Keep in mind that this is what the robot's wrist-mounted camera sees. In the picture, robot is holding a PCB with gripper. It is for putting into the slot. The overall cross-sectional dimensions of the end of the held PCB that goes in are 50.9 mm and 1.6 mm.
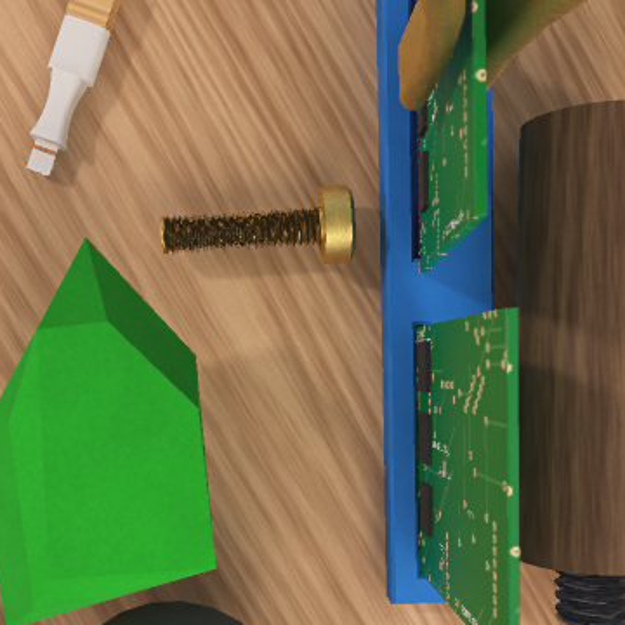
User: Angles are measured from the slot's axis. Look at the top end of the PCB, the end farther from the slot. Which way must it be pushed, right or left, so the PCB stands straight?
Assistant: Right
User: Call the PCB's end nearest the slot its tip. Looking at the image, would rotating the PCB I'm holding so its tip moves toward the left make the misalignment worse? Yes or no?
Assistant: No
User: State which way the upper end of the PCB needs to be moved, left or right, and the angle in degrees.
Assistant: Right, 6 degrees
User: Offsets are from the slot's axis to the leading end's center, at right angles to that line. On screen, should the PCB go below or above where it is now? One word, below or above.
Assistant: above
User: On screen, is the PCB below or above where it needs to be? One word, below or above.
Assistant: below
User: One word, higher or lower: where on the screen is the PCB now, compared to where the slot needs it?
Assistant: lower
